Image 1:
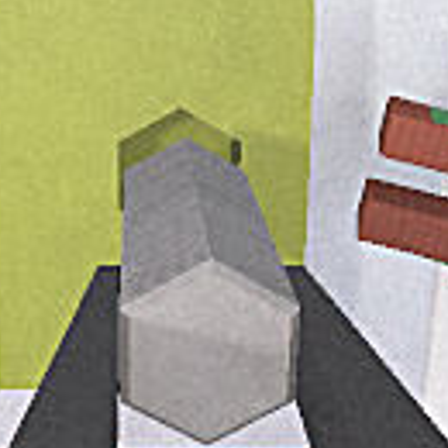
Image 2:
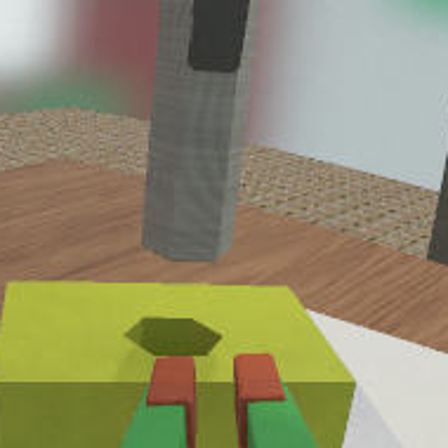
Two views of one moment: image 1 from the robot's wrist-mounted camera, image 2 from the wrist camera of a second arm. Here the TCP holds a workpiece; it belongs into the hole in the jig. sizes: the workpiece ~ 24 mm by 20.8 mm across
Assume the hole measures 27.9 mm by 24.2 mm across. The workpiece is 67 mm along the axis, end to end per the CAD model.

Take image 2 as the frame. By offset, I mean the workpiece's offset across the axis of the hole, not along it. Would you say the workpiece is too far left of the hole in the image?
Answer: No
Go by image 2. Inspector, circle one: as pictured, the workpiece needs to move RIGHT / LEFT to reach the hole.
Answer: Left
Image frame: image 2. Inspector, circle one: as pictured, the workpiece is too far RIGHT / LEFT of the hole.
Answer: Right
